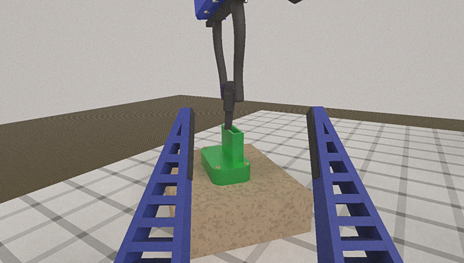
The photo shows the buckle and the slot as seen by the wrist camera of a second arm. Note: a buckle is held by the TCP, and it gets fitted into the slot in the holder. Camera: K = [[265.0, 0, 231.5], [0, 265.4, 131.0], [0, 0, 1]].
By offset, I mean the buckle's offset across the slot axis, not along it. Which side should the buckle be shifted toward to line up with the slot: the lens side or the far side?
the far side

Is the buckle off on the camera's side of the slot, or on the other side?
the camera's side

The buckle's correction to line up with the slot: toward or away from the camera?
Away

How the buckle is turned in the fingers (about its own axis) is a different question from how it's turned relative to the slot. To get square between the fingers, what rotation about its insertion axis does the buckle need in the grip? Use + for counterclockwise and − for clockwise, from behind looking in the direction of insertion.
20°

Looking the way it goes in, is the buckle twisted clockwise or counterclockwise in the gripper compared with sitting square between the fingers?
It's twisted clockwise in the gripper.

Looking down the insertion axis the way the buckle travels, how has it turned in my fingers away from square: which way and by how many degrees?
Clockwise, 20 degrees

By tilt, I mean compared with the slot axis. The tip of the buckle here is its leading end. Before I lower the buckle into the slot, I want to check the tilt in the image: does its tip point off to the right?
No

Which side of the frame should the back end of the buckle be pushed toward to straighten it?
Left

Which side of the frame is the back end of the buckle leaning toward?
Right

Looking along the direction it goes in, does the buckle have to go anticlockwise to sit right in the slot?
Yes

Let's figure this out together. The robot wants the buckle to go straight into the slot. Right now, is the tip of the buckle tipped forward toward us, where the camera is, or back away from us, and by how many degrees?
Back away from us, 11 degrees.

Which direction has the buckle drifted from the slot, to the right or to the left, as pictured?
It has drifted to the left.

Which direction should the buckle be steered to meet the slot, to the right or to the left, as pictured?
It should be steered to the right.
